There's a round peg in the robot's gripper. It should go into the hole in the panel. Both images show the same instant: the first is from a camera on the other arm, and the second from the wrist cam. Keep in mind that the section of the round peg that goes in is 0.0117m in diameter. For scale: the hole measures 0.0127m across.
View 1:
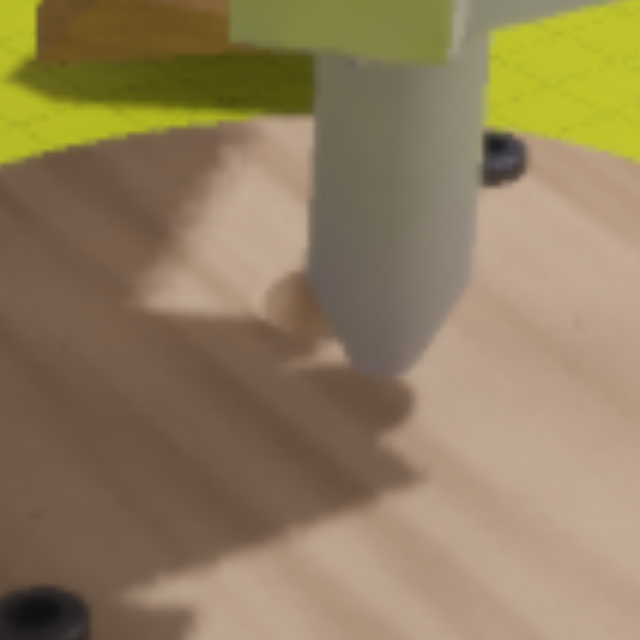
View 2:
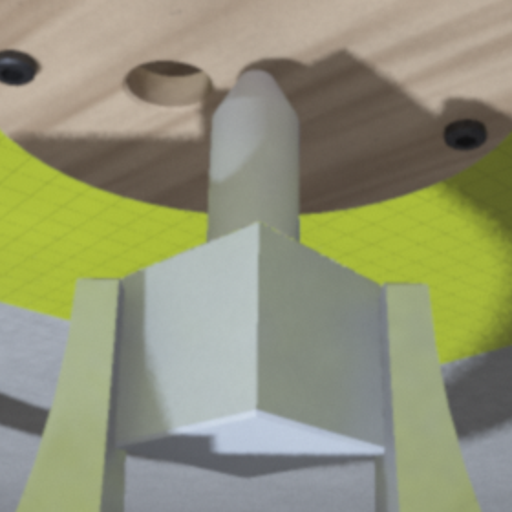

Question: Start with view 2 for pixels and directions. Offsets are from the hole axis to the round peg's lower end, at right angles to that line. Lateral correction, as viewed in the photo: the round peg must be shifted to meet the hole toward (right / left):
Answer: Left
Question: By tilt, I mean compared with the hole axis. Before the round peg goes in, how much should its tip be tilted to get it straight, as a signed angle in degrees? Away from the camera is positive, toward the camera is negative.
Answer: -2°
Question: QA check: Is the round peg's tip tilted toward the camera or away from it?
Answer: The tip is tilted 2° away from the camera.
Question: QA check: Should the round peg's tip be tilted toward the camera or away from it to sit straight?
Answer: The tip should be tilted 2° toward the camera.
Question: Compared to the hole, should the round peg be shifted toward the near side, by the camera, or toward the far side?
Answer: Toward the far side, 6.2 mm.
